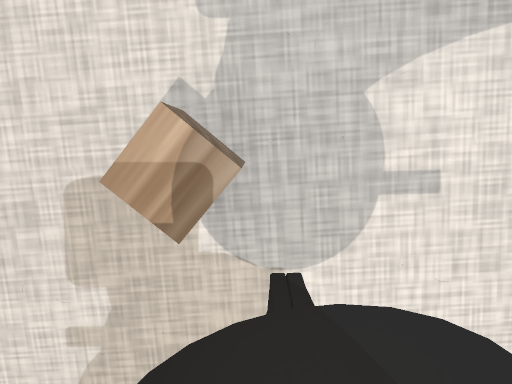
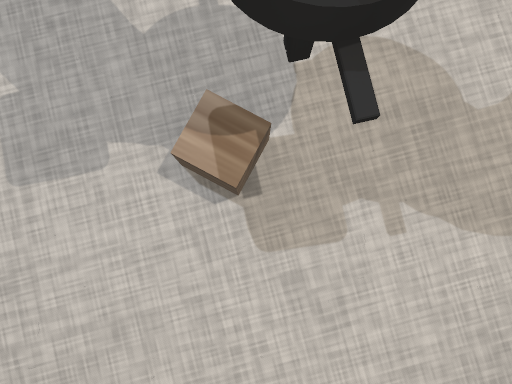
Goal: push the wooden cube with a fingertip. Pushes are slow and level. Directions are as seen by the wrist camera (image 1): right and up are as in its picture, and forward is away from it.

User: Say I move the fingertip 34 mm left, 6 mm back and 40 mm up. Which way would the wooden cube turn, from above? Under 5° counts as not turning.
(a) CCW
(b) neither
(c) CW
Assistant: b

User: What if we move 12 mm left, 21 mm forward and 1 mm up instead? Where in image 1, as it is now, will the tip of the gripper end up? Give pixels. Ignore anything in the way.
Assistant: (256, 272)
